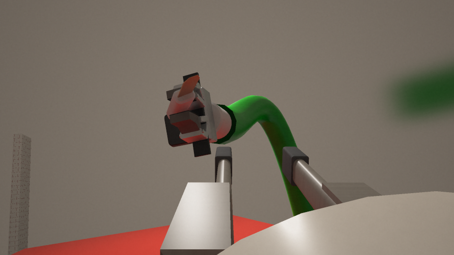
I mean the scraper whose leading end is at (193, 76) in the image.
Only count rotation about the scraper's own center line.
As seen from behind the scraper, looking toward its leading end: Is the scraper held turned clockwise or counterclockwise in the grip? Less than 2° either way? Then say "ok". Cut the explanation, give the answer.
Clockwise
